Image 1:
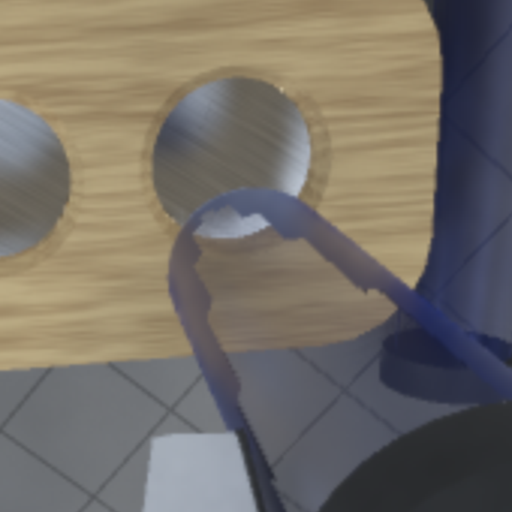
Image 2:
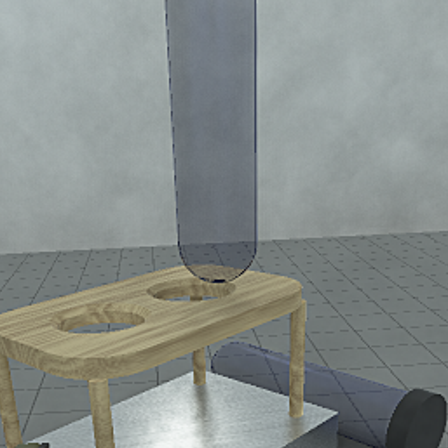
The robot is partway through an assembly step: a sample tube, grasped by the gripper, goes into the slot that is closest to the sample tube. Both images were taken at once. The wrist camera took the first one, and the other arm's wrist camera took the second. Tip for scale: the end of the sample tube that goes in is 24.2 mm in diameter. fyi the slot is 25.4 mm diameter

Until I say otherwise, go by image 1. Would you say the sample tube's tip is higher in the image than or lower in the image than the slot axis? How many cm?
lower, 1.27 cm
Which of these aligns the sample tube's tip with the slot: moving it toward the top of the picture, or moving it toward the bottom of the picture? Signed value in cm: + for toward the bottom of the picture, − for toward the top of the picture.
-1.27
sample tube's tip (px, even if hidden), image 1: (237, 253)
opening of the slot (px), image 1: (235, 165)
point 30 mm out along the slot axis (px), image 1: (277, 202)
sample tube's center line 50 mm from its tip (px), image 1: (317, 360)
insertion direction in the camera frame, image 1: [0.00, -0.38, 0.93]
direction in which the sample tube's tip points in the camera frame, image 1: [0.00, -0.38, 0.93]
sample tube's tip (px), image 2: (218, 281)
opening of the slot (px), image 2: (191, 289)
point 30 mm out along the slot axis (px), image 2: (187, 193)
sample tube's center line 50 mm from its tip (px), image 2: (213, 105)
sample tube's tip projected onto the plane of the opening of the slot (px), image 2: (219, 295)
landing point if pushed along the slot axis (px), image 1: (232, 246)
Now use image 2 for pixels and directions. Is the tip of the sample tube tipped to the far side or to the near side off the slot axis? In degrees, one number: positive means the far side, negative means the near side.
0.0
